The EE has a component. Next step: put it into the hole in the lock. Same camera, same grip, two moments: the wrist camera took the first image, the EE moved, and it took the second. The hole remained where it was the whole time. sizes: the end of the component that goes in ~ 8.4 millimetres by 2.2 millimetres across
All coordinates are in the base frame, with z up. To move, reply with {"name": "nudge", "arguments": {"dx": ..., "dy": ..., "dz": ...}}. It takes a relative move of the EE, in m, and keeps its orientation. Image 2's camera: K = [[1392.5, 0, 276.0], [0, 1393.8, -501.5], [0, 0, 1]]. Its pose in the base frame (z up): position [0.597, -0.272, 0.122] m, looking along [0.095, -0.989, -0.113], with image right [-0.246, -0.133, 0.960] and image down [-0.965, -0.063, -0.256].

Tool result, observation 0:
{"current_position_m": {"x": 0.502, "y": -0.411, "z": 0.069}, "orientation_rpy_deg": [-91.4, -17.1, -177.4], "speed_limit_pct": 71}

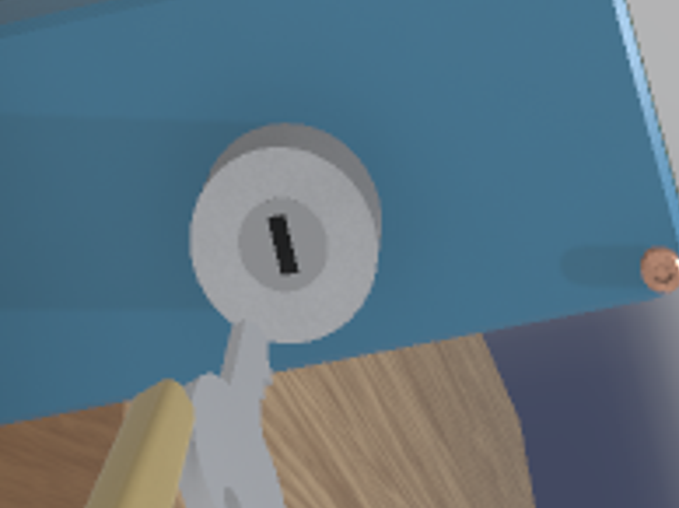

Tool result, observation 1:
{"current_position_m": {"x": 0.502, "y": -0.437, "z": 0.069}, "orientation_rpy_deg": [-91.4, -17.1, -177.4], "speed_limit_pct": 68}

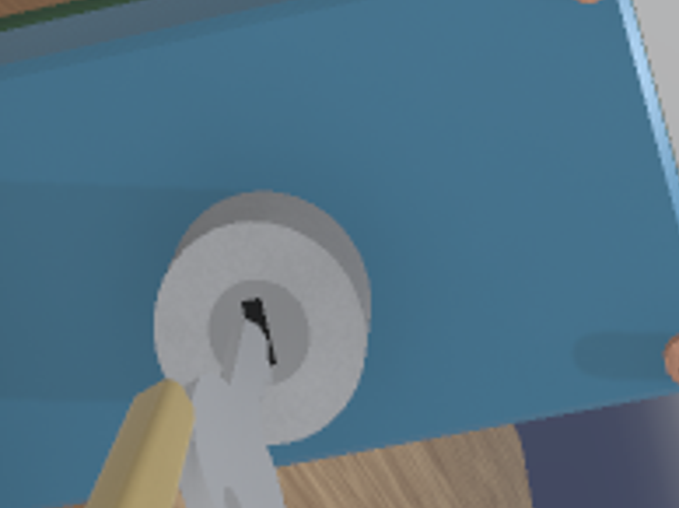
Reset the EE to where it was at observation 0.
{"name": "nudge", "arguments": {"dx": 0.000, "dy": 0.026, "dz": 0.000}}
